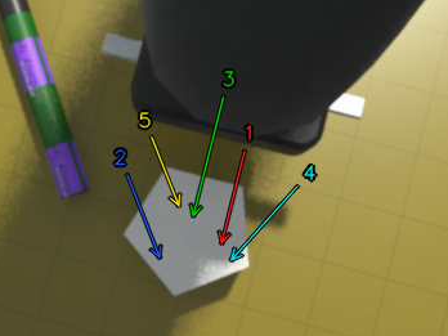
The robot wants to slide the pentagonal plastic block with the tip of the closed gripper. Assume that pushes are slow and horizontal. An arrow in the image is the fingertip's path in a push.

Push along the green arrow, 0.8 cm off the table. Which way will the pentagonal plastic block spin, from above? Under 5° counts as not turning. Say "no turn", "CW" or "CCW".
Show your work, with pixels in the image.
The push goes from [223, 96] to [193, 215].
In the image, it goes mostly down.
The center of mass is at [190, 230].
The push's line passes through the center of mass.
Pushing down, through the center of mass, slides it with almost no turn.
Answer: no turn
